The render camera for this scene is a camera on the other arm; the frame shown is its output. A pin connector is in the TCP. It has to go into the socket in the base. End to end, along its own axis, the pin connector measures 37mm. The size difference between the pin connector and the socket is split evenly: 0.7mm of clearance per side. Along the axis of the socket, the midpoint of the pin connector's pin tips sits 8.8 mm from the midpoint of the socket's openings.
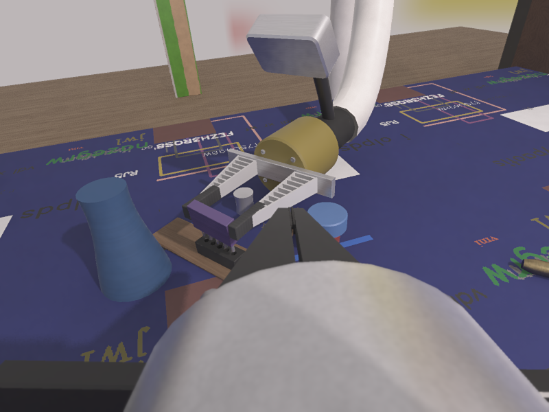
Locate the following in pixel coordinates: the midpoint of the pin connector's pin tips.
[218, 242]
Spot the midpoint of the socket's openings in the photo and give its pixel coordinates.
[219, 246]
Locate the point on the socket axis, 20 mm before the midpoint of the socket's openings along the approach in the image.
[215, 228]
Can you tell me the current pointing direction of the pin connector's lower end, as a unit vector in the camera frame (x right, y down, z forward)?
[0.07, 0.71, 0.70]
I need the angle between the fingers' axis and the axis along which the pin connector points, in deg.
99
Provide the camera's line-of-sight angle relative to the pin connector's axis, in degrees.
41
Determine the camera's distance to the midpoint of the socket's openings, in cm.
30.0 cm
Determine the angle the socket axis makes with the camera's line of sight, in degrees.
50
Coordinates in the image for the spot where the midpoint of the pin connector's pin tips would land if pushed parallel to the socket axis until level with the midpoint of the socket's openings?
[220, 250]
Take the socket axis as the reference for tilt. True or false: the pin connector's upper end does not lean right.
true
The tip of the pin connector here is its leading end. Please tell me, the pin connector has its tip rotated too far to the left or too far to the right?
Too far to the right.
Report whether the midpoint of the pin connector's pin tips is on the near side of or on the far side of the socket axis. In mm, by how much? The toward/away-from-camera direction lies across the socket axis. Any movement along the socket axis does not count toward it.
5.5 mm to the near side
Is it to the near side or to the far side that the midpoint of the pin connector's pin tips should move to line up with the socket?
Far side
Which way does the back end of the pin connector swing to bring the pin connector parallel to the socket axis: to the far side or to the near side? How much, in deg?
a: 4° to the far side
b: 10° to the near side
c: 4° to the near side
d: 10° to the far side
d
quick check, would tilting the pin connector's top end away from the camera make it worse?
no
